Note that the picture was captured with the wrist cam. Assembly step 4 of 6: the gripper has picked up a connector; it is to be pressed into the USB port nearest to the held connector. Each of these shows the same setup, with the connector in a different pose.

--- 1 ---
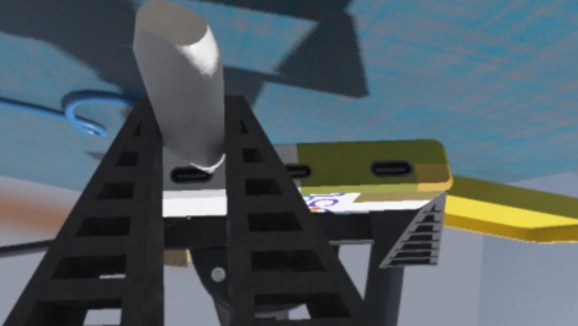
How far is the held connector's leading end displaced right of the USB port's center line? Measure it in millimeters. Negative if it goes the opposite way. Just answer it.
1.8
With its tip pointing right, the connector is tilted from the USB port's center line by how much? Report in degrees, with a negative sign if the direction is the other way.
1
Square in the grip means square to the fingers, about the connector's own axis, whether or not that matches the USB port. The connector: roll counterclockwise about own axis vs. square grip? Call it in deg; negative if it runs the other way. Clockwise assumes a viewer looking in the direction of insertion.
-31
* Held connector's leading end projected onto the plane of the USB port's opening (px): (199,174)

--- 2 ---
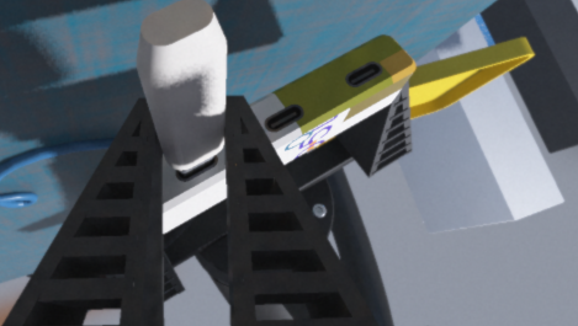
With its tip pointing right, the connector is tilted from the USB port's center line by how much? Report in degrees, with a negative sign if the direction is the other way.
0
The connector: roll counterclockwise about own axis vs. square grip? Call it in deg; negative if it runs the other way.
29
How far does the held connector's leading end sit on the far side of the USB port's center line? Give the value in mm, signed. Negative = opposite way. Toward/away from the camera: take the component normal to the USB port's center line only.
0.0
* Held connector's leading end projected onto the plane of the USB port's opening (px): (196,166)
